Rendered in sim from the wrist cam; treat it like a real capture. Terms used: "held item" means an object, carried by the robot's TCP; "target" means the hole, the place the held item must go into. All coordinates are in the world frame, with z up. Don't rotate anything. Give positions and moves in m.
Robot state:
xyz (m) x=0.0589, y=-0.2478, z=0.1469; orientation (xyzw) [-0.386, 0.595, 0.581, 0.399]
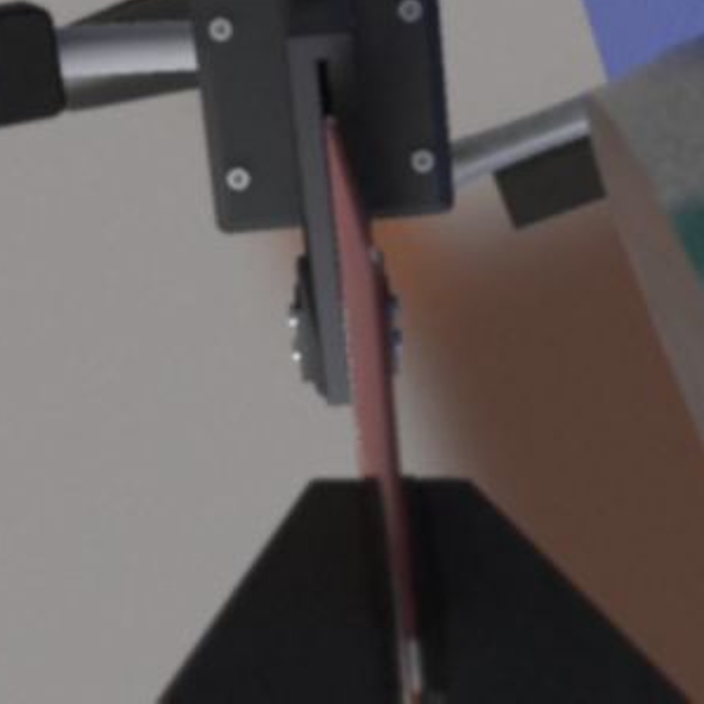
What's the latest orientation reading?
[-0.386, 0.595, 0.581, 0.399]
